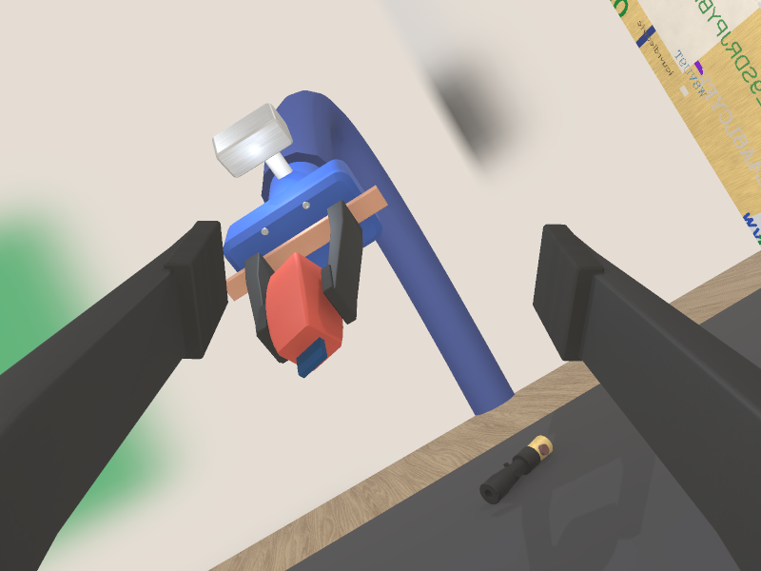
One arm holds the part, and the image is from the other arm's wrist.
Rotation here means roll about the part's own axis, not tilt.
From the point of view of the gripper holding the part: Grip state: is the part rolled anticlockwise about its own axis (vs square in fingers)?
No
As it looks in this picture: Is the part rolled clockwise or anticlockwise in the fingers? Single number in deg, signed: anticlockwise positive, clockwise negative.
16
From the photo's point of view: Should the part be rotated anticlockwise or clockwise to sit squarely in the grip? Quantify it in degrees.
16° clockwise
